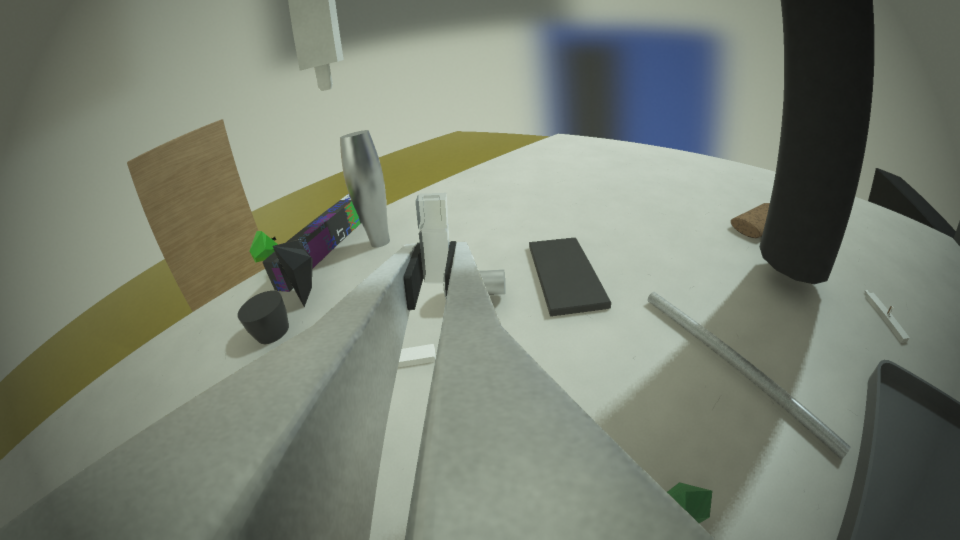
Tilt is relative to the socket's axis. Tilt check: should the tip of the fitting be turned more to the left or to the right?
left
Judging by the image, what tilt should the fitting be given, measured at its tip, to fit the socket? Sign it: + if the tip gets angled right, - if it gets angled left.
-4°
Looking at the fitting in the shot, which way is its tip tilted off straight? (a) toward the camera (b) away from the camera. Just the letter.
b
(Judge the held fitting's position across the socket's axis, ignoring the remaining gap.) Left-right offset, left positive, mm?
22.3 mm
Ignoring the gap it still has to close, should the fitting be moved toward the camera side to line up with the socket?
Yes
